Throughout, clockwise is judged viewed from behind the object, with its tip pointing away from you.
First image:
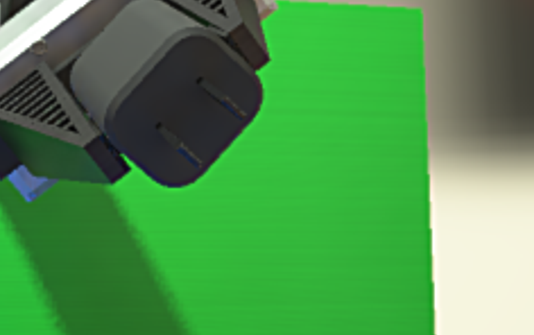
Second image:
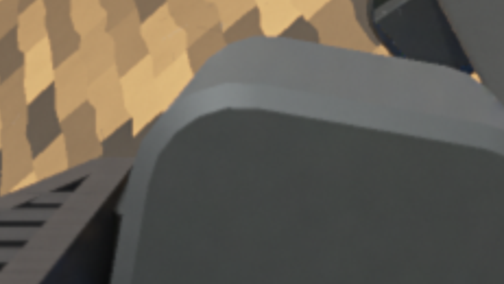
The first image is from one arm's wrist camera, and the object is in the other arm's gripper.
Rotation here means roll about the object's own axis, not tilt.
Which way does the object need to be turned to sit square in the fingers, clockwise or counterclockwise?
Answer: counterclockwise

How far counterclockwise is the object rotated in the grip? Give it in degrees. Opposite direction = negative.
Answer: -10
